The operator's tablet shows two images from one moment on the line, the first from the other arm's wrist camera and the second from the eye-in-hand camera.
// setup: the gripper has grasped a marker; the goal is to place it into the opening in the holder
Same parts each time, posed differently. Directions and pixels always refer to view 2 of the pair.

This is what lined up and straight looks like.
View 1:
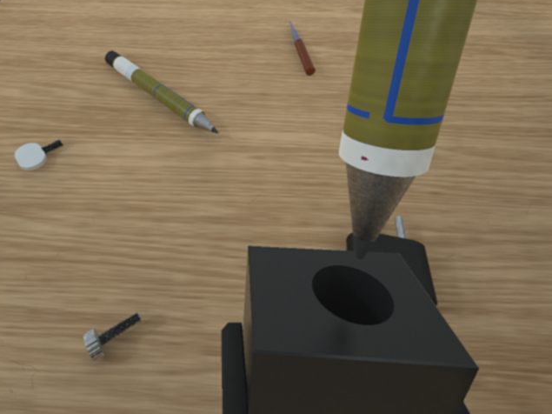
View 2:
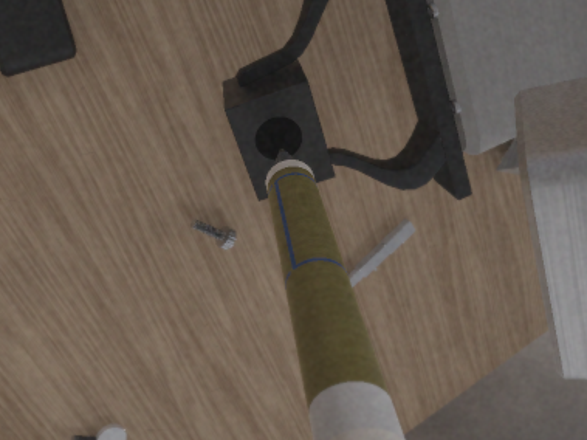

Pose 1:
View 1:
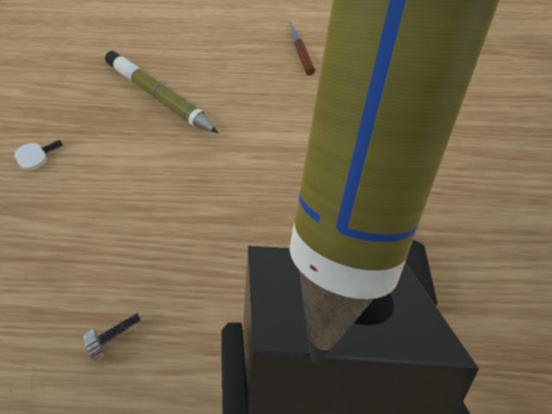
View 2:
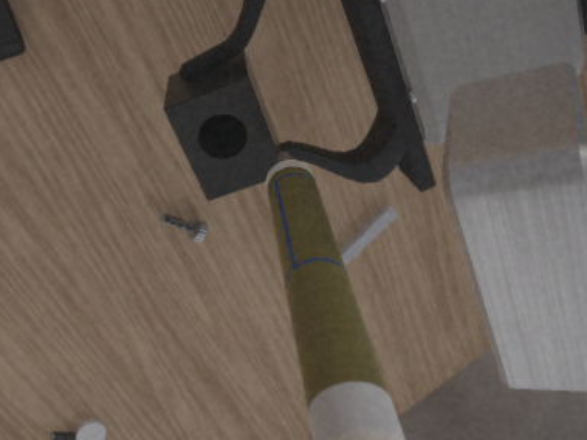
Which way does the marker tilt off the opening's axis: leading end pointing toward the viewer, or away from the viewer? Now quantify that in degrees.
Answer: Away, 2 deg
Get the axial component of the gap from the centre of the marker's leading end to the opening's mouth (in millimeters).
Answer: 1 mm

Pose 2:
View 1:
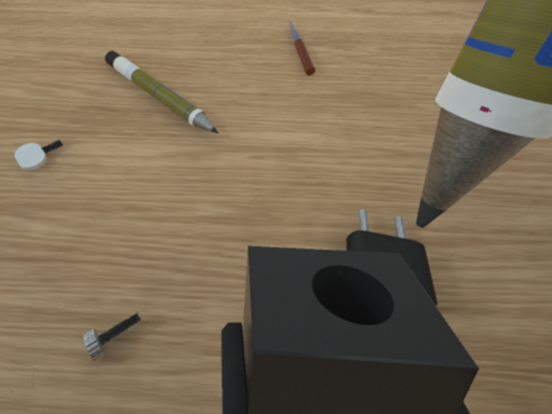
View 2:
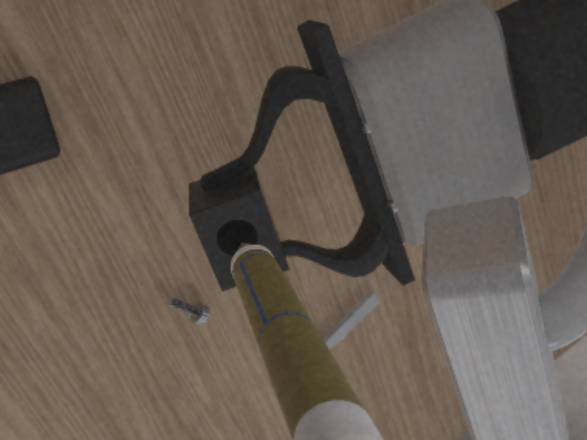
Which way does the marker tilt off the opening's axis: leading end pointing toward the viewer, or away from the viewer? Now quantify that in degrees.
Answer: Away, 10 deg
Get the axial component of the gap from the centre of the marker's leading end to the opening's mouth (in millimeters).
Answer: 18 mm

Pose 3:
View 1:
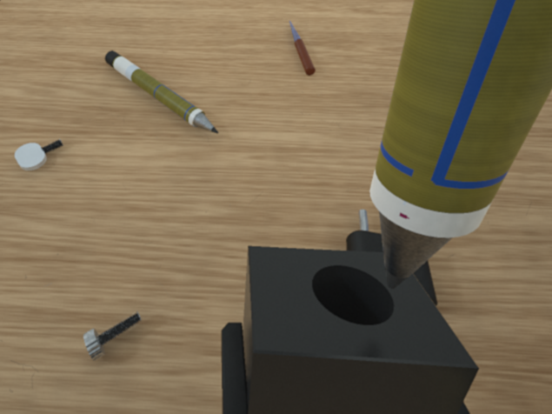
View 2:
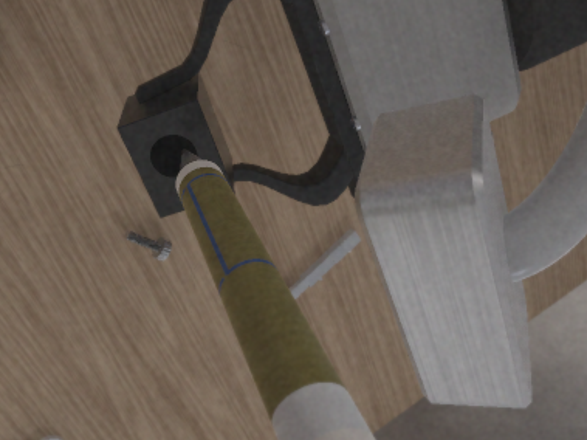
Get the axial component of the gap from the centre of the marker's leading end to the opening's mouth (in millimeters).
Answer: 7 mm
